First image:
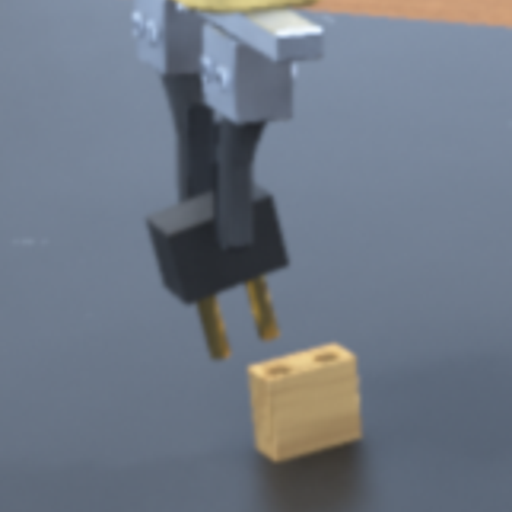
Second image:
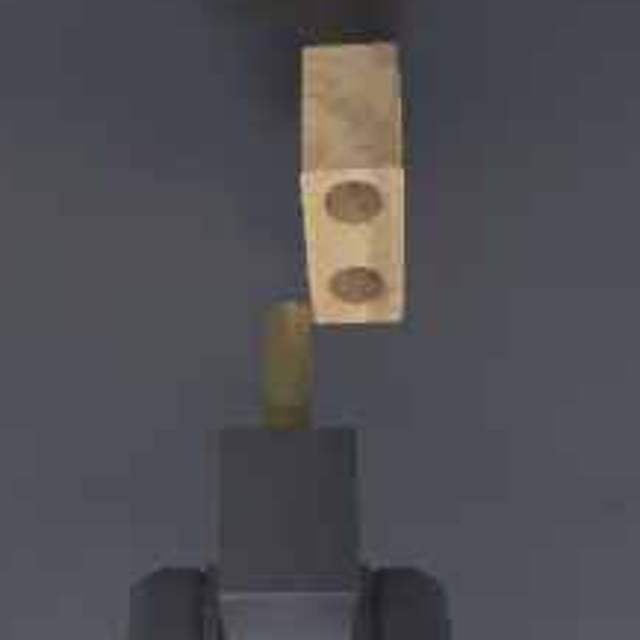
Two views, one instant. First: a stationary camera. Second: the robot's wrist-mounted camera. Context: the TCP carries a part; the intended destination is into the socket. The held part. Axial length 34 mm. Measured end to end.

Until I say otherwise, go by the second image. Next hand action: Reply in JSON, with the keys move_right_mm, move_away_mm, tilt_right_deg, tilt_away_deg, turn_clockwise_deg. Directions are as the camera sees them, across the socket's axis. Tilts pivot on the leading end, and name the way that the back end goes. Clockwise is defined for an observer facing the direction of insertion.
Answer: {"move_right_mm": 7.3, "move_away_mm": -10.1, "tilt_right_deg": -1, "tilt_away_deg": -9, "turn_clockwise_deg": -4}
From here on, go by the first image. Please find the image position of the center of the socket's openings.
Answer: (301,362)
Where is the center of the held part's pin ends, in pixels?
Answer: (245,345)
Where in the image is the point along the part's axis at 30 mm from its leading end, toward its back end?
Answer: (212,222)
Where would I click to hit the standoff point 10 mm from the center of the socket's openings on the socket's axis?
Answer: (298,319)
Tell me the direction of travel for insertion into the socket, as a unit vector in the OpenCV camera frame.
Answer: [0.04, 0.88, 0.47]
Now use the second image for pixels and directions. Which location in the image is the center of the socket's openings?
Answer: (355,251)
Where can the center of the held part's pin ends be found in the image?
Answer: (287,344)
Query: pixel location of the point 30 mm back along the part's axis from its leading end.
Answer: (288,601)
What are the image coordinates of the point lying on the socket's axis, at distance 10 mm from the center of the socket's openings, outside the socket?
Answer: (356,323)
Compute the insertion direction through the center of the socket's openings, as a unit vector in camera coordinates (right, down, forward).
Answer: [0.01, -0.84, 0.55]
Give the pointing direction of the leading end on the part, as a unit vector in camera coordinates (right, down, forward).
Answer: [-0.01, -0.91, 0.41]
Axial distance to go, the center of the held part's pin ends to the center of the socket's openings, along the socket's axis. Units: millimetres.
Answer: 4.0 mm
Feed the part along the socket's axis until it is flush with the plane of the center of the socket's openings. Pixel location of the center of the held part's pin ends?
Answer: (287,316)
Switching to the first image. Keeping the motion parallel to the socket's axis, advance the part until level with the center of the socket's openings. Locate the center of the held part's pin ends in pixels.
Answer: (246,362)
